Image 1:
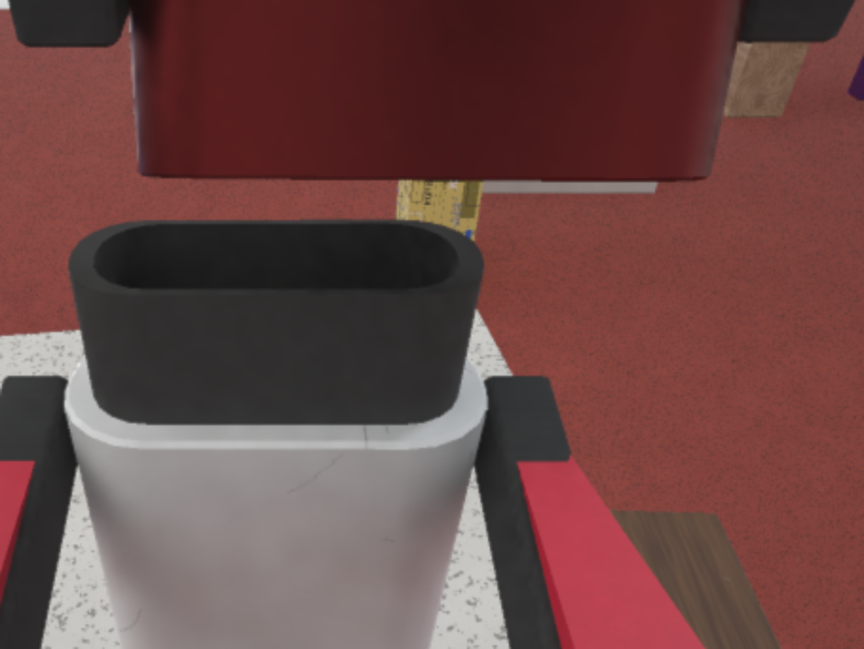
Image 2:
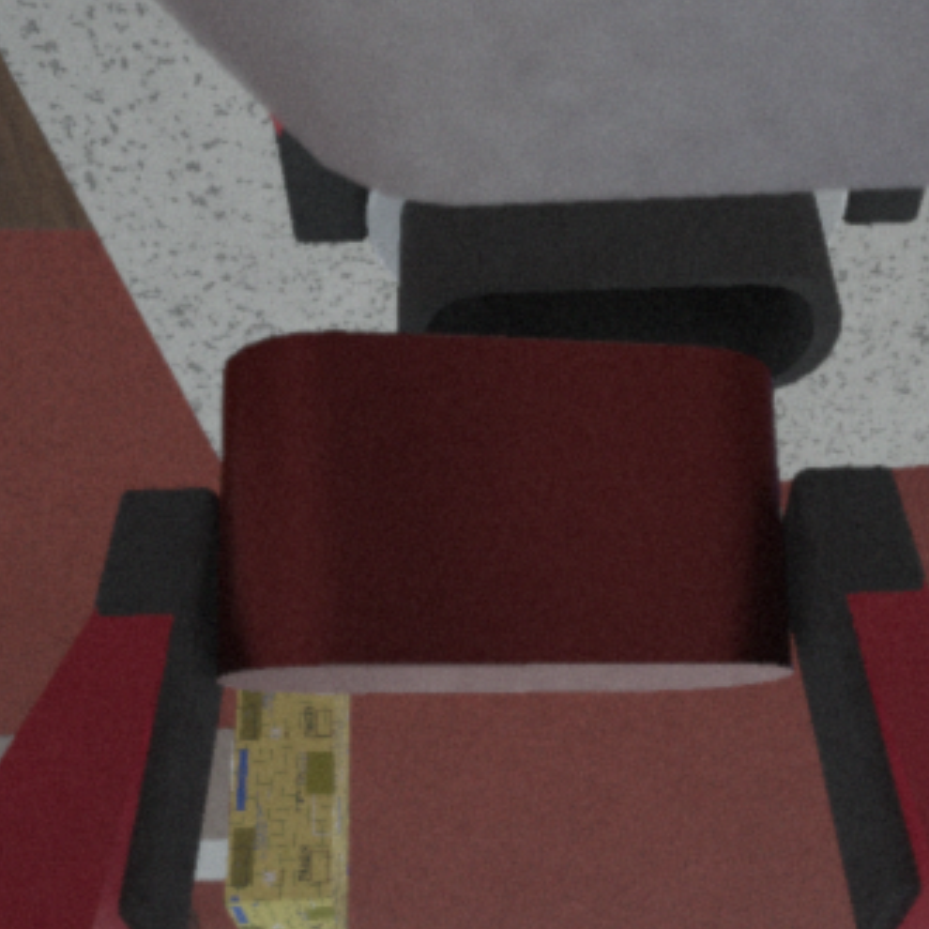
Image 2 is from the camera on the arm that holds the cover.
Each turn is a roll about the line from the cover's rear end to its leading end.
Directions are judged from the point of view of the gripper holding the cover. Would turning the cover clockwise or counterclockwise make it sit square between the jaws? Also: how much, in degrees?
counterclockwise, 11°
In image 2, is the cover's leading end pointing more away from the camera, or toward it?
away
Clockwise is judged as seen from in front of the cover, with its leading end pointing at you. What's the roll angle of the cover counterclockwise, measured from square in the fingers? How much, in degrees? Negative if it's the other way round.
11
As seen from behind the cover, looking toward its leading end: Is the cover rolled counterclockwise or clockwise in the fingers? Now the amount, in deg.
clockwise, 11°
